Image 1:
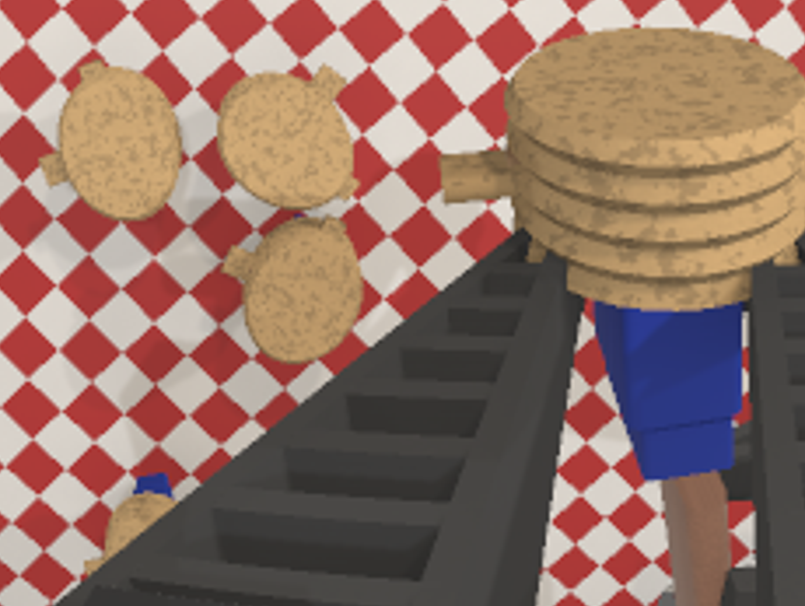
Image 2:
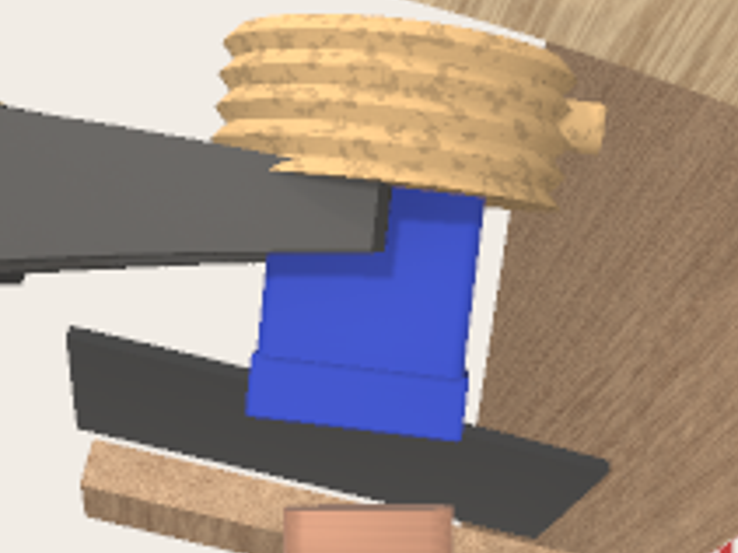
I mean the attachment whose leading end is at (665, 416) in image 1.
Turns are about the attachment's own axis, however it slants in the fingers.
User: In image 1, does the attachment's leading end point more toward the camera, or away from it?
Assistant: away
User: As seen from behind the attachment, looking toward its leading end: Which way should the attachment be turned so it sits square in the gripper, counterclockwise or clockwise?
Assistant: clockwise
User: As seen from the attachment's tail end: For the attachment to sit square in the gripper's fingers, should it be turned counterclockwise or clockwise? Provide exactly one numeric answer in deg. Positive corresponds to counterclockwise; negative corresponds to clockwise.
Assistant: -15.3
